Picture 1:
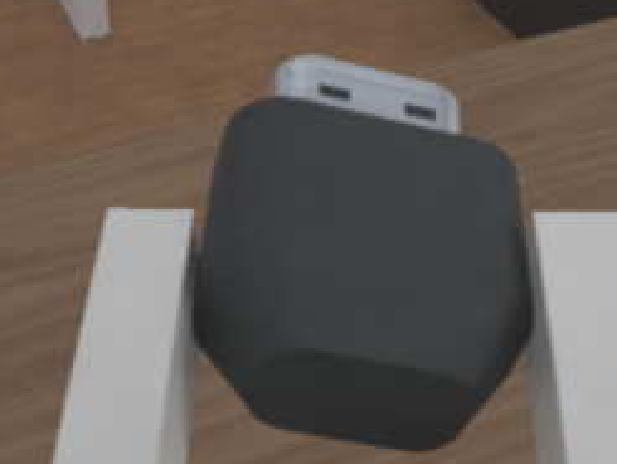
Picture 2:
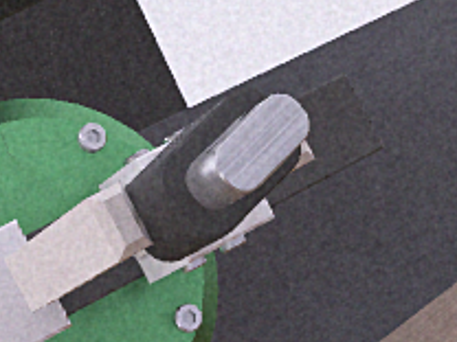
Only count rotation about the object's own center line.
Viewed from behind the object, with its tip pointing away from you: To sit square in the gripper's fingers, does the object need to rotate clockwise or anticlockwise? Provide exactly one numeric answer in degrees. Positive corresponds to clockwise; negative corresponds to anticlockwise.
-15.7
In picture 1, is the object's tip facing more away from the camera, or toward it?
Away
